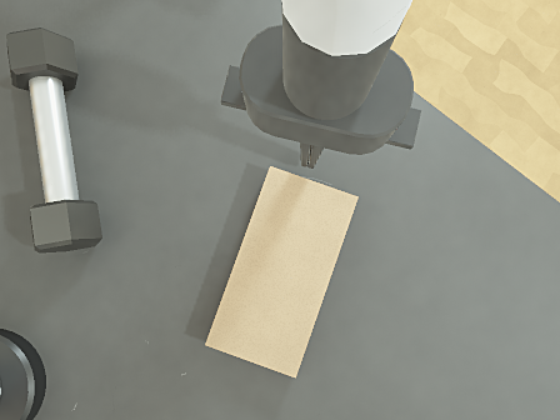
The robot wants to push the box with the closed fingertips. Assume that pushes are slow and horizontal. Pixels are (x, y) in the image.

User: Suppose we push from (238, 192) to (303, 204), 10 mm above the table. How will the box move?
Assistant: It slides, and turns clockwise by about 25° (seen from above).
